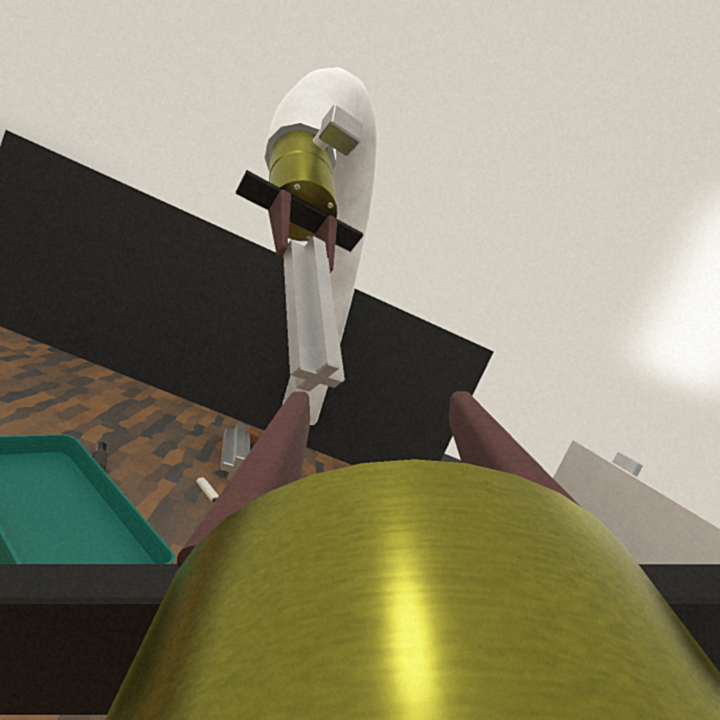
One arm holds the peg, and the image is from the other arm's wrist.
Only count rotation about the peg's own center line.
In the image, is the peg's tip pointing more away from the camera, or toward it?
Toward
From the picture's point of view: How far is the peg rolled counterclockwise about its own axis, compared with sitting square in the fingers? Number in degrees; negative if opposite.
-4.6
